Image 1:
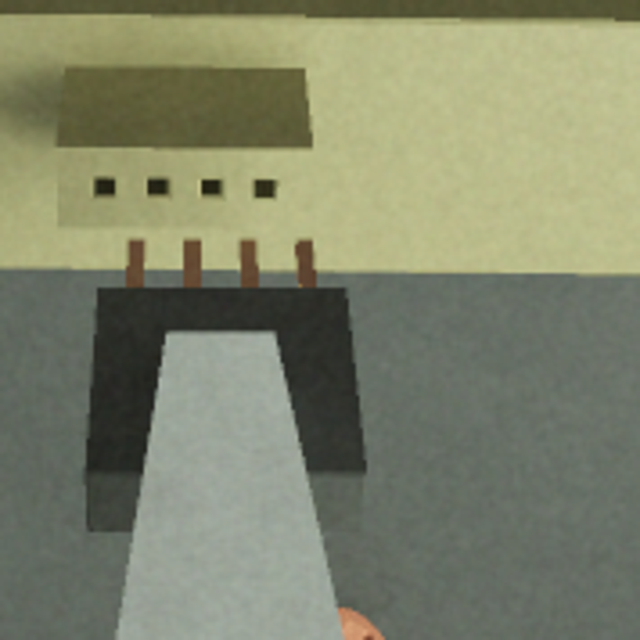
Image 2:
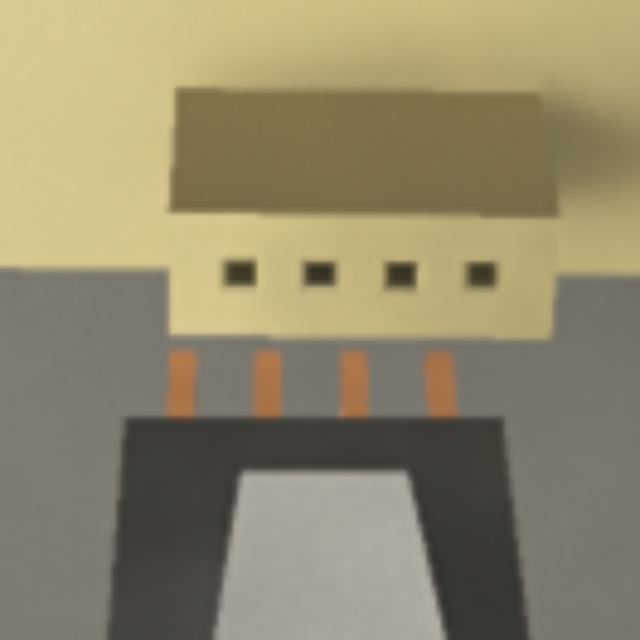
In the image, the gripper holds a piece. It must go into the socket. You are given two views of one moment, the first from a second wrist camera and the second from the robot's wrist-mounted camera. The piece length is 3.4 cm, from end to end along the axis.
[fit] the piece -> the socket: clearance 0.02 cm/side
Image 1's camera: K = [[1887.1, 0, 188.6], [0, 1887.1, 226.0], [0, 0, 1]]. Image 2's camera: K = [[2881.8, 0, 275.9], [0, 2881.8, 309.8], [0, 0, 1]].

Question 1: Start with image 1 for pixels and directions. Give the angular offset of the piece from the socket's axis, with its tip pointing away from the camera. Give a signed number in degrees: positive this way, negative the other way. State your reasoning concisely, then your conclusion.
If it were straight, the piece would be seen about 34° from end-on
It's seen about 36° from end-on
Its back end leans 36 - 34 = 2° farther from the camera, so its tip points closer to the camera
=> -2

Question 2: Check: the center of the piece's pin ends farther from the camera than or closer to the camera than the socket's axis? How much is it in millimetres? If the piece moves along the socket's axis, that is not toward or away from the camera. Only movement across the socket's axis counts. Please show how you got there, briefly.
Image 1: tip at (220, 246), socket at (184, 189)
Image 2: tip at (311, 362), socket at (362, 277)
Let g be the gap along the axis, d the offset away from image 1's camera, and s the offset to the right in image 1
s ≈ 3.3 mm
In image 1 it looks 5.2 mm out along the axis: 0.53 g + 0.85 d - 0.01 s = 5.2
In image 2 it looks 5.0 mm out along the axis: 0.54 g - 0.84 d - 0.04 s = 5.0
Solving: g = 9.7 mm, d = 0.1 mm
=> Farther, 0.1 mm

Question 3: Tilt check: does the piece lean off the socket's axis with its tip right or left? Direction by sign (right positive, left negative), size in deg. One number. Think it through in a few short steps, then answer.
Tip at (220, 246)
10 mm back along its center line: (221, 313)
If it were straight, that would be at (221, 311)
The difference has a component of 0.2 px left
At about 11.55 px/mm, that's 0.2 / 11.55 = 0.0 mm
Its back end leans asin(0.0 / 10) = 0° that way
=> 0
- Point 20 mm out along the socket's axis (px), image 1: (183, 312)
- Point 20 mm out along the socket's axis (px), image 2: (370, 467)
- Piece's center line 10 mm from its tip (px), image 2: (313, 457)
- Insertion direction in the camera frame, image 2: [0.00, -0.55, 0.83]
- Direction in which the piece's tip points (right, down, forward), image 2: [0.00, -0.53, 0.85]
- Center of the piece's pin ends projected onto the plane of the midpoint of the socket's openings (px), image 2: (309, 275)
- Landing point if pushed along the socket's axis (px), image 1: (218, 190)
